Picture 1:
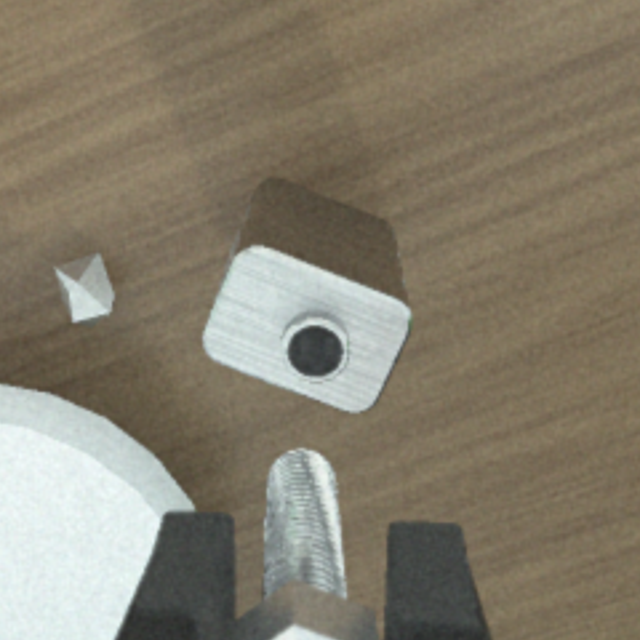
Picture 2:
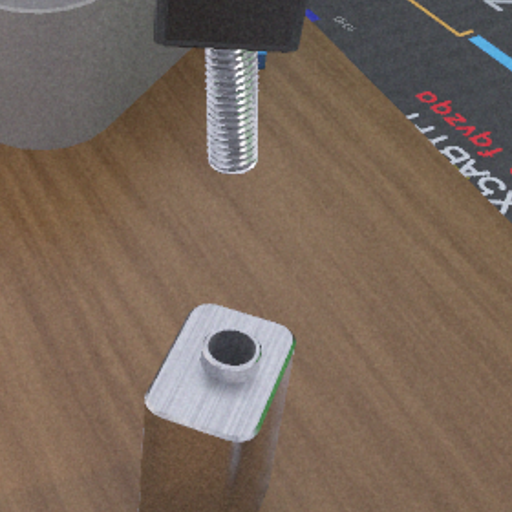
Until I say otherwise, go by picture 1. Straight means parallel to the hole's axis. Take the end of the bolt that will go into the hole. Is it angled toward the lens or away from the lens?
Away from the lens
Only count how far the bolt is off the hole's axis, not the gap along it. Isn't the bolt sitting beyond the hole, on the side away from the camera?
No
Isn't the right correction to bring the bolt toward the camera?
No
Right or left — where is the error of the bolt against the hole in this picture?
Left
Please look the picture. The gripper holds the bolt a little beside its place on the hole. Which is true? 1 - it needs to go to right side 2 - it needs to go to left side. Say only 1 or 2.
1
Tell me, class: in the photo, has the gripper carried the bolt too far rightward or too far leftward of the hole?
It has carried it too far leftward.
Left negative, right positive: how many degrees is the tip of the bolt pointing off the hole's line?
-2°
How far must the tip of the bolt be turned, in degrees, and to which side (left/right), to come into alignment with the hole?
2 degrees, right
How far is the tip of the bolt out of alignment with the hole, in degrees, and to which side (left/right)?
2 degrees, left
